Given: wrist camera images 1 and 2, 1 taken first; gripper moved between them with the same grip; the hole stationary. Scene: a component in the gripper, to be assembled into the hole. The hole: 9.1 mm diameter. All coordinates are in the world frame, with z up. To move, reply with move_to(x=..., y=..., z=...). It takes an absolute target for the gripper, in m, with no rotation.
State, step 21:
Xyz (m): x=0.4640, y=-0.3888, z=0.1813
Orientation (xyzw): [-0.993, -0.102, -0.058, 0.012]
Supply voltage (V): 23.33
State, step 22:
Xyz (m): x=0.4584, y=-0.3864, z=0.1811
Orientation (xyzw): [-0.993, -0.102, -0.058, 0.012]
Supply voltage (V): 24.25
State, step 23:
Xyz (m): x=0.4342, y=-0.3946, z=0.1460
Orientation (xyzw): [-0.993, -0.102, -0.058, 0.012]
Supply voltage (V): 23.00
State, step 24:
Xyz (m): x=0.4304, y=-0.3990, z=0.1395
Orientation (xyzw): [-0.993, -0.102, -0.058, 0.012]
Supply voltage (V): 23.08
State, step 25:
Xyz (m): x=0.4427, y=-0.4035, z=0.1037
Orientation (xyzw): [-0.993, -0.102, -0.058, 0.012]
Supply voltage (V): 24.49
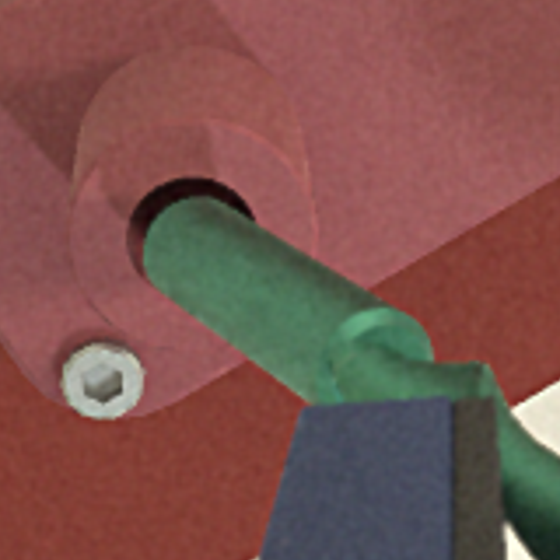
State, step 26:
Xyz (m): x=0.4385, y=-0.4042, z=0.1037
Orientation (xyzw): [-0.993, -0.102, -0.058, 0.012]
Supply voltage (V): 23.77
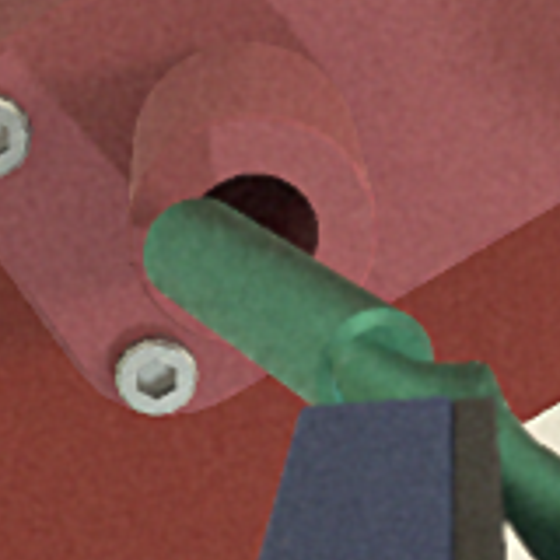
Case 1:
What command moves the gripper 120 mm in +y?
move_to(x=0.4385, y=-0.2842, z=0.1037)

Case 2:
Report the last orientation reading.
[-0.993, -0.102, -0.058, 0.012]
